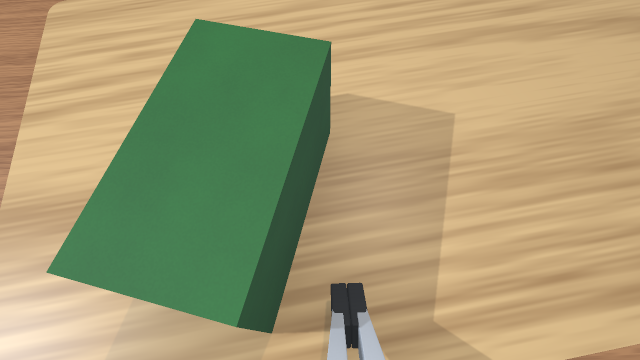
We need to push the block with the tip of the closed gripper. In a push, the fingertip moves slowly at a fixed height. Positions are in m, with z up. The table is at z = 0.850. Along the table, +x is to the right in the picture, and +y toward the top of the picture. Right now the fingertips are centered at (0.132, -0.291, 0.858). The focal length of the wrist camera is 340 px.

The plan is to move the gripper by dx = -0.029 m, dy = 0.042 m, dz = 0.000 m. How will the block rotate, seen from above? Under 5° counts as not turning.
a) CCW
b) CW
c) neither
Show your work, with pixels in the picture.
The push goes from (346, 293) to (282, 200).
In the picture, it goes mostly up.
The center of mass is at (234, 179). Projected to the push's height, it's at (246, 200).
The push's line passes right of the center of mass.
Pushing up, right of the center of mass, turns it counterclockwise.
Answer: a
